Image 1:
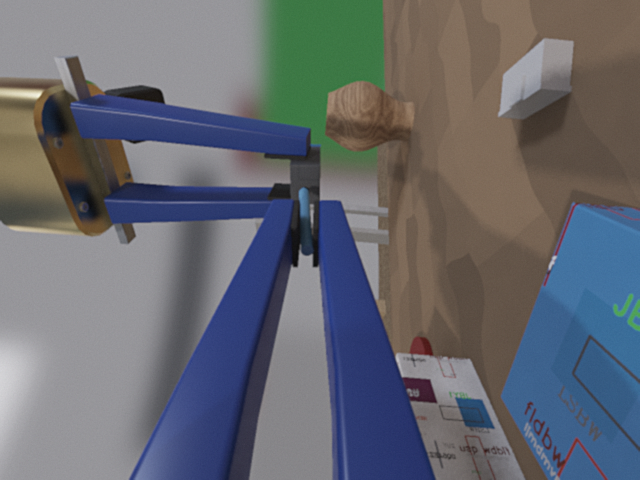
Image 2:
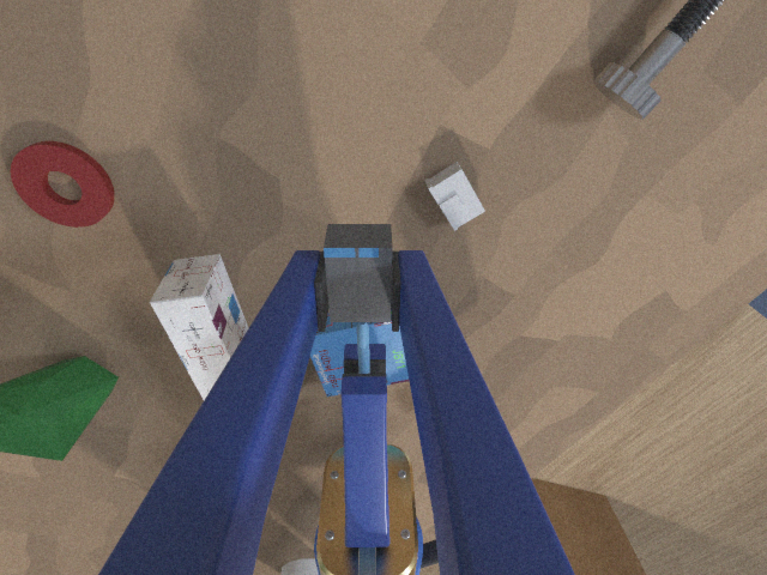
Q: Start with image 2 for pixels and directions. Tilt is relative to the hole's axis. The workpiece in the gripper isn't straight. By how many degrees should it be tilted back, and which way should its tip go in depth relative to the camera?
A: 4°, tip away from the camera

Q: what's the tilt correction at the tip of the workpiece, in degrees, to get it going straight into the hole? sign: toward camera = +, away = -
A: -4°

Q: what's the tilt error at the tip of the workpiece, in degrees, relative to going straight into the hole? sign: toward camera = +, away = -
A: +4°

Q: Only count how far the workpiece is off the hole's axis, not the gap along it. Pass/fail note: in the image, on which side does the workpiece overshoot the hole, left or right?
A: Right
